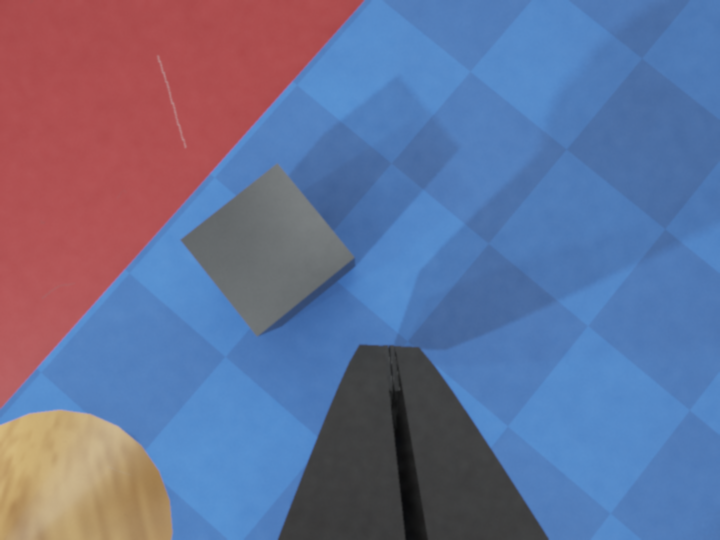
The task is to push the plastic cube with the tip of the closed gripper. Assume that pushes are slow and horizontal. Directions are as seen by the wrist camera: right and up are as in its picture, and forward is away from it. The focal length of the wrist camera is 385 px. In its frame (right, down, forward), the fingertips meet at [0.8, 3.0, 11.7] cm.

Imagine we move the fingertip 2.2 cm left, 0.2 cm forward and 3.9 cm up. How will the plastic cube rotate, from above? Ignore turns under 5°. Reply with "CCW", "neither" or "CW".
CCW

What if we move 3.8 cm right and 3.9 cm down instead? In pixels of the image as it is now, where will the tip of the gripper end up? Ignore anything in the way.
[510, 497]

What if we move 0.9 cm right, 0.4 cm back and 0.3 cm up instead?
[417, 361]

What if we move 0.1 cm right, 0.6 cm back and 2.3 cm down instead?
[391, 453]
